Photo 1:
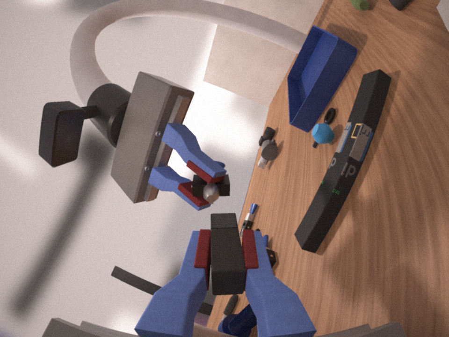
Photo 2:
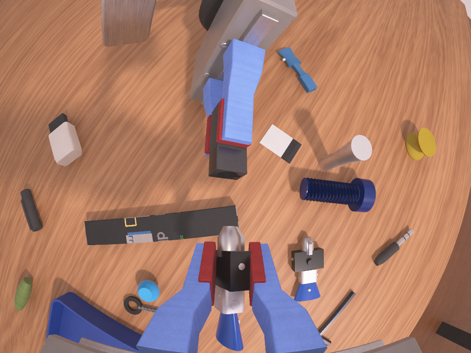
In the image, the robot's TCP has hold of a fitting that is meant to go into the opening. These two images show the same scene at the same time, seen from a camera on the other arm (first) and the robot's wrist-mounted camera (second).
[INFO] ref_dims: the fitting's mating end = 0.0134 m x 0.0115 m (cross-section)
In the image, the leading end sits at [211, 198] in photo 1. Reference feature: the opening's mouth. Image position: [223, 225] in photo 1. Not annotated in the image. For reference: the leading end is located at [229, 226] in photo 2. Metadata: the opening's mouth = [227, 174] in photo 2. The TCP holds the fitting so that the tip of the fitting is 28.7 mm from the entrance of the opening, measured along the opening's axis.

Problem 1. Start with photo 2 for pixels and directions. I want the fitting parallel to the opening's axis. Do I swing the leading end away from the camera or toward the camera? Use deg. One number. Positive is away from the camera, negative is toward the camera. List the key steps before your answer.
If it were straight, the fitting would be seen about 86° from end-on
It's seen about 86° from end-on
Its back end leans 86 - 86 = 0°
Answer: 0
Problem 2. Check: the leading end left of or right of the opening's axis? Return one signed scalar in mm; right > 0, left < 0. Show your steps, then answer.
Leading end at [229, 226], opening at [227, 174]
Gap along the axis ≈ 28.7 mm
Pushed straight in, it lands at [230, 171]
Its miss has a component of 2.5 px right
Scale that way ≈ 1.86 px/mm
Offset = 2.5 / 1.86 = 1.3 mm
Answer: 1.3
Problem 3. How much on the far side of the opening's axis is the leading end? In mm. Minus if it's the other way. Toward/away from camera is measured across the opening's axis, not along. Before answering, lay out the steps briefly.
Photo 2: leading end at [229, 226], opening at [227, 174]
Photo 1: leading end at [211, 198], opening at [223, 225]
Let g be the gap along the axis, d the offset away from photo 2's camera, and s the offset to the right in photo 2
s ≈ 1.3 mm
In photo 2 it looks 25.4 mm out along the axis: 0.95 g + 0.3 d = 25.4
In photo 1 it looks -6.5 mm across the axis (right is positive): 0.9 d - 0.44 s = -6.5
Solving: g = 28.8 mm, d = -6.6 mm
Answer: -6.6
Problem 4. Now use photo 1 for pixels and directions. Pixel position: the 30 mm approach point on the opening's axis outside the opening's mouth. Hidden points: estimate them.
[220, 199]
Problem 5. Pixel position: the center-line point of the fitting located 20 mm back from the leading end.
[211, 185]
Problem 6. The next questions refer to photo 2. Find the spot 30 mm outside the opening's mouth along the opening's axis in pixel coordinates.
[226, 229]
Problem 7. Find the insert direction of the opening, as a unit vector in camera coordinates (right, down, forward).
[0.01, -0.96, 0.29]
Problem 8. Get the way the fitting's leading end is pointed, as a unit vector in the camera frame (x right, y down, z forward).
[0.01, -0.96, 0.29]
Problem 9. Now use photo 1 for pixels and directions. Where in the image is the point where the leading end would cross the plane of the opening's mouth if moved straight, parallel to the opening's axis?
[211, 224]
